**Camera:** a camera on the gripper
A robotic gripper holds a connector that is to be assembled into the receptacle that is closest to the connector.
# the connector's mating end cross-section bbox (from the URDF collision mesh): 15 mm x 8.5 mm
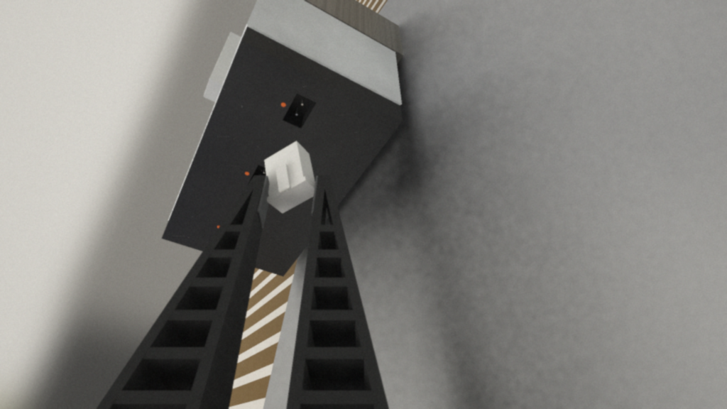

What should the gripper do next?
Swing the connector's rear end 14° left and 2° toward the camera, pivoting on its leading end. Twist it 31° counterclockwise, as seen from its rear end. Shift the connector 1.7 mm right. Then guide it straight in.

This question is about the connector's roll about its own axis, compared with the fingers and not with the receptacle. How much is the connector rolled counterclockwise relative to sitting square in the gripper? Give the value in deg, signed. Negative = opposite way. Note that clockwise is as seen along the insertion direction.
28

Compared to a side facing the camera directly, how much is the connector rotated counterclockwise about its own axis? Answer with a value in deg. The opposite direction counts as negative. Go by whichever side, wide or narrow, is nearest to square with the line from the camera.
29
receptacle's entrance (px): [299, 111]
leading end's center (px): [286, 156]
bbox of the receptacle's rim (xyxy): [282, 93, 316, 128]
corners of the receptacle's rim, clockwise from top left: [296, 93], [316, 102], [301, 128], [282, 120]
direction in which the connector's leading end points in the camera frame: [-0.23, -0.75, 0.62]
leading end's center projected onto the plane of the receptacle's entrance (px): [295, 111]
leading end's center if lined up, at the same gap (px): [291, 156]
